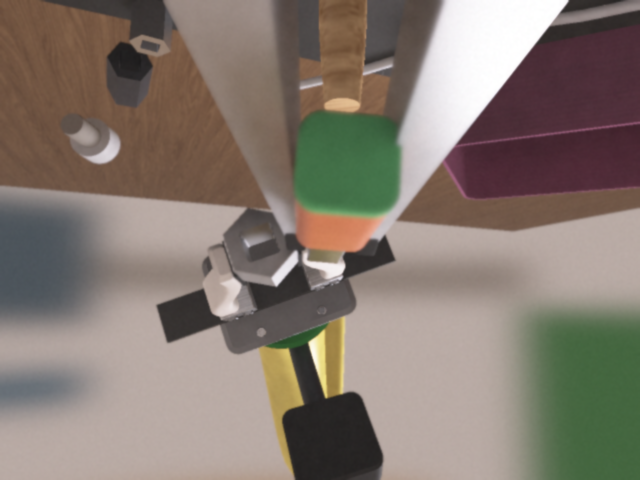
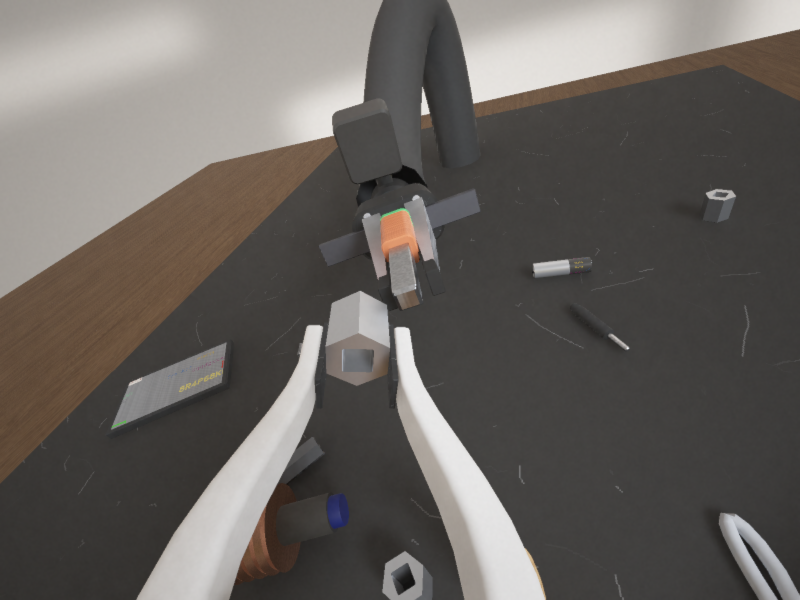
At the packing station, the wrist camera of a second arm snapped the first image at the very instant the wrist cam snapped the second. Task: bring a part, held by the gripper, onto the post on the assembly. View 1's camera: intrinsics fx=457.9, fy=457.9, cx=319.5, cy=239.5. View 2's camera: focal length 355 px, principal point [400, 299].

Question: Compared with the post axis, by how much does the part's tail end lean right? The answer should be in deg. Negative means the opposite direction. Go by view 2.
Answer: 1
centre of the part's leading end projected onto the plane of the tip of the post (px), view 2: [359, 315]
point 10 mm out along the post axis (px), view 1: [321, 253]
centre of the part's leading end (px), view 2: [359, 316]
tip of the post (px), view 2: [408, 299]
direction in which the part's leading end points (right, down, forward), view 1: [0.04, -0.20, -0.98]
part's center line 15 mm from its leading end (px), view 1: [263, 251]
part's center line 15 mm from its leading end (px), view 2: [358, 343]
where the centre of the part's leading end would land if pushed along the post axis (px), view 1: [259, 242]
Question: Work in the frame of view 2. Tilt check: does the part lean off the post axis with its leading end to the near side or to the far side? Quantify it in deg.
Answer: 0°
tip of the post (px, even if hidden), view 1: [323, 247]
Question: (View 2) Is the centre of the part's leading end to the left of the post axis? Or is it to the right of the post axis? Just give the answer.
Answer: left
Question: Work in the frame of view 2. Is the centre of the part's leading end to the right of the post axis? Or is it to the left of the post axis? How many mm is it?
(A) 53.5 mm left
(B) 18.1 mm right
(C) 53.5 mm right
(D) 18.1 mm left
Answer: D
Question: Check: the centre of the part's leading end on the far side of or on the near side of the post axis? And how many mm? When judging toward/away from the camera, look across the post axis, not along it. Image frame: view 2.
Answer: 6.2 mm to the far side
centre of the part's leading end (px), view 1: [259, 242]
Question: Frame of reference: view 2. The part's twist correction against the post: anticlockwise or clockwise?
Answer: The twist correction is anticlockwise.
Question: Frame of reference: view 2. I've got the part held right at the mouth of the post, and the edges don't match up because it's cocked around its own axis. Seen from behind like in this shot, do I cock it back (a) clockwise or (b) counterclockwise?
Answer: b
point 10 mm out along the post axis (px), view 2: [410, 316]
